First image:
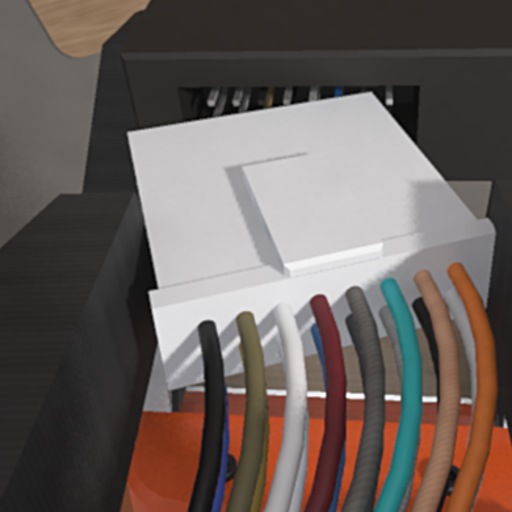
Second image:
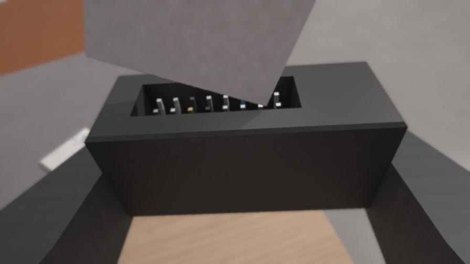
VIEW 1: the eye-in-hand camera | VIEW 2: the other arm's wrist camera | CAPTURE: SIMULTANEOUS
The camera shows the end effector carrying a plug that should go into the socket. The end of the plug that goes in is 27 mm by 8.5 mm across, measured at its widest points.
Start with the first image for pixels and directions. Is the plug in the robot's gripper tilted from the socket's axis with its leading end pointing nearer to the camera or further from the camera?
further
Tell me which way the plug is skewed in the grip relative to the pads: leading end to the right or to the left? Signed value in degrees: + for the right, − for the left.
-18
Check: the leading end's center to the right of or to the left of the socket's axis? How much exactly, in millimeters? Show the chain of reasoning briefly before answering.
Leading end at (256, 143), socket at (299, 120)
Gap along the axis ≈ 5.1 mm
Pushed straight in, it lands at (261, 118)
Its miss has a component of 37.1 px to the left
Scale that way ≈ 8.56 px/mm
Offset = 37.1 / 8.56 = 4.3 mm
So: 4.3 mm left
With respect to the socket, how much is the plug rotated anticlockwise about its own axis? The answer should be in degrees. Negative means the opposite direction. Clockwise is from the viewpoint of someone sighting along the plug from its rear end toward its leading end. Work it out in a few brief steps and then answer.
Across its leading end, its midline runs from (133, 165) to (369, 123)
Matched to the socket, that would run from (134, 168) to (369, 120)
So it's rolled about 2° clockwise
So: -2
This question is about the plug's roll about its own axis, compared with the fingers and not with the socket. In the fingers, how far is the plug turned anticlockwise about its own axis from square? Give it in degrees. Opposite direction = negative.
-1
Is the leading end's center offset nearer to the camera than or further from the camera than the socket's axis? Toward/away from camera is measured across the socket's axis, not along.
further
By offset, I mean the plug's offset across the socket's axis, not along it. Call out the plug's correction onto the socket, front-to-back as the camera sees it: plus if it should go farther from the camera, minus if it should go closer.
-0.8 mm
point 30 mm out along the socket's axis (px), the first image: (270, 314)
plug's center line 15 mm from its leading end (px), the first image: (293, 220)
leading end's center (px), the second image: (184, 70)
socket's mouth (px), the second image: (215, 95)
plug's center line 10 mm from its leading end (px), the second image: (198, 8)
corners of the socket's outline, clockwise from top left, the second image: (142, 84), (293, 75), (302, 107), (129, 116)
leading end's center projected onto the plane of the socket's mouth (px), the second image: (190, 95)
